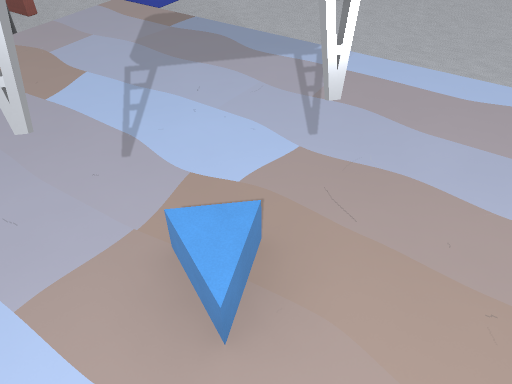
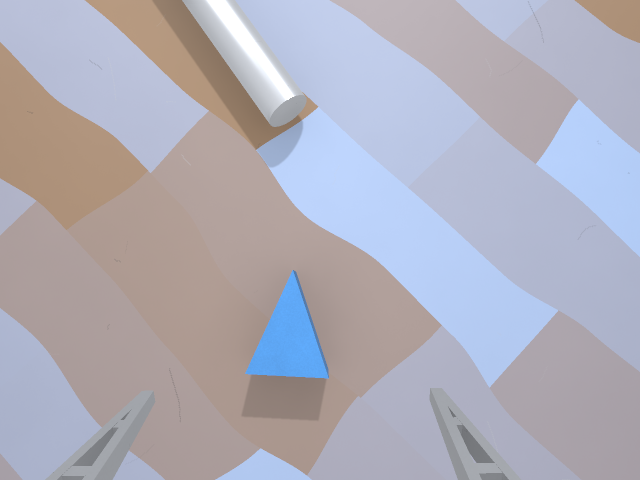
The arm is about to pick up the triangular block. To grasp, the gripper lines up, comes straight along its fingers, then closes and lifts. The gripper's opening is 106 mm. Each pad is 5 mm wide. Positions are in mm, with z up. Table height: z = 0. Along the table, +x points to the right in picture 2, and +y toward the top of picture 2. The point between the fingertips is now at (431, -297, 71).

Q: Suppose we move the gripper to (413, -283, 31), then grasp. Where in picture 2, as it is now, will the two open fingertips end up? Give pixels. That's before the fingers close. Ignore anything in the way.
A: (154, 343) and (369, 341)

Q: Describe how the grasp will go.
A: The fingers miss it, and close on air.

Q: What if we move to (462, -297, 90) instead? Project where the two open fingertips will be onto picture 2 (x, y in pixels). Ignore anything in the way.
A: (219, 412) and (538, 410)

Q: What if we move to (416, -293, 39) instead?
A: (152, 369) and (378, 366)
